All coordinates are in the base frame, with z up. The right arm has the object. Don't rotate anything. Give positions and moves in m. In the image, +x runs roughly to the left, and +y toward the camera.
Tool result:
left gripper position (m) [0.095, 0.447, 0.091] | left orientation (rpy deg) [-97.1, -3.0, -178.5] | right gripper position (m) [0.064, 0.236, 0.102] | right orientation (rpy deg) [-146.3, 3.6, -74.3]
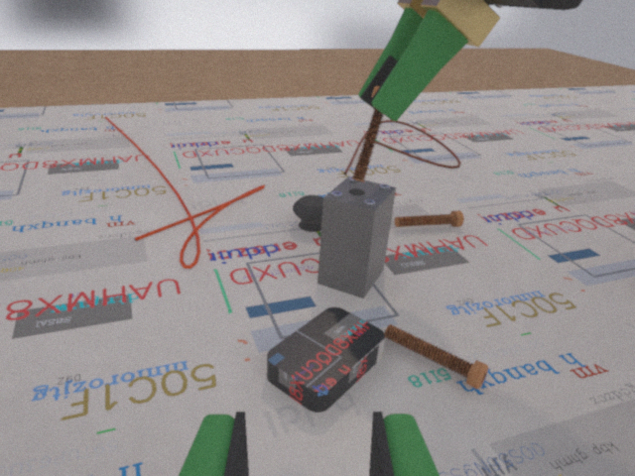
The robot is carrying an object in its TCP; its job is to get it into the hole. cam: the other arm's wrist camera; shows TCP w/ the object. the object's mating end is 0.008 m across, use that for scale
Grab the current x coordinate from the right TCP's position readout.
0.064 m
